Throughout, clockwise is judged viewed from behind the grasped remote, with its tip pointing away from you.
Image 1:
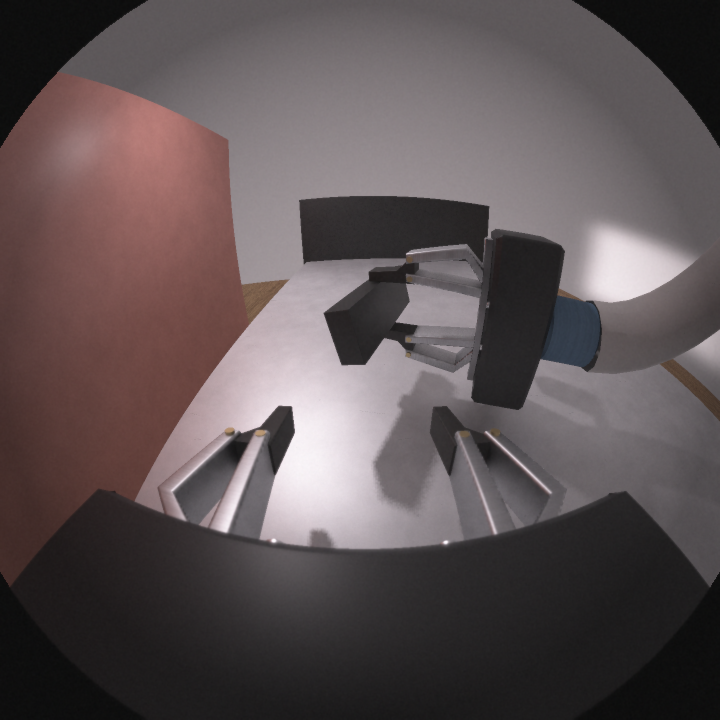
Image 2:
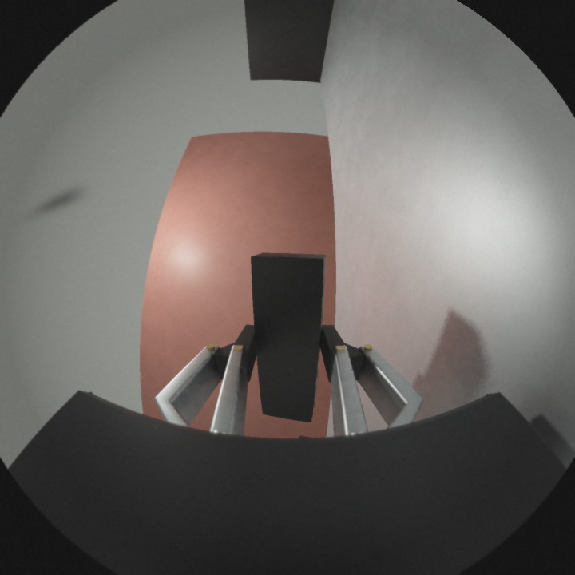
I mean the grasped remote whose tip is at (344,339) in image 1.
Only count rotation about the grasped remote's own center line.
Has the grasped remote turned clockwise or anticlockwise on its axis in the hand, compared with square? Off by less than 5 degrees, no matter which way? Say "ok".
Clockwise
